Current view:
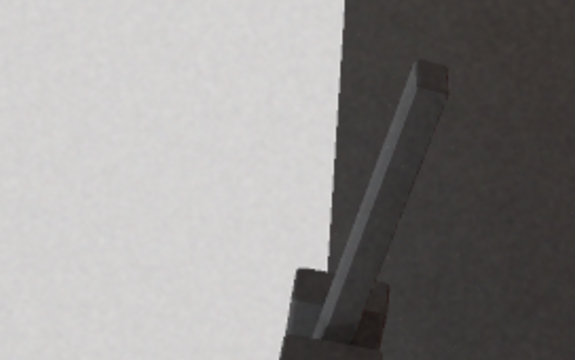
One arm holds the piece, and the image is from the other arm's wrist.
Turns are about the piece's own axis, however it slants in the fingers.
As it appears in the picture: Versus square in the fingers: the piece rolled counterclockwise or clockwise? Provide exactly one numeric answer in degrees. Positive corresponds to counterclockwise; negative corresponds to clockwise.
+4
